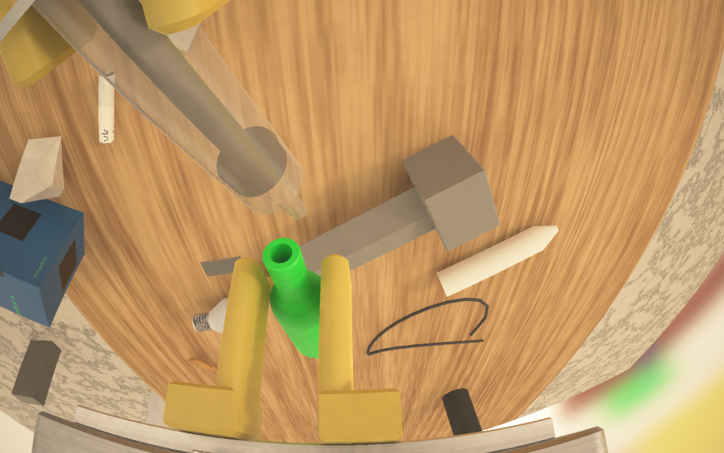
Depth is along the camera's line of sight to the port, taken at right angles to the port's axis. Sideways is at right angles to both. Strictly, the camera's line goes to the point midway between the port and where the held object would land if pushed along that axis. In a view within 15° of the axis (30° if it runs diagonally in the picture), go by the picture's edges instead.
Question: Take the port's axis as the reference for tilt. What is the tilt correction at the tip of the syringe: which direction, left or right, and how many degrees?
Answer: Left, 17°
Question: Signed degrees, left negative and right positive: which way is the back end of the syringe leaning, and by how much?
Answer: -17°
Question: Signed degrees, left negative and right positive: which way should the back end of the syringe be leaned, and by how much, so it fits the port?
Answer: +17°
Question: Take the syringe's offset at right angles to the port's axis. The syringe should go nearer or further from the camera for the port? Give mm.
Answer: Nearer, 10.3 mm.
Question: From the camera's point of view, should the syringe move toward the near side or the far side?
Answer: Toward the near side.
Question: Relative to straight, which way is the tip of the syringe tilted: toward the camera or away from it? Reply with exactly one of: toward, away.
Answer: away
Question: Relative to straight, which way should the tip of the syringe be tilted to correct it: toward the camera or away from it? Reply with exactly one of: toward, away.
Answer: toward
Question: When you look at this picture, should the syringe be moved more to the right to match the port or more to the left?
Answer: left
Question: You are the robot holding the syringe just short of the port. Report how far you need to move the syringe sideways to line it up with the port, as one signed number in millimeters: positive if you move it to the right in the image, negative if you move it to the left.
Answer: -8.1 mm
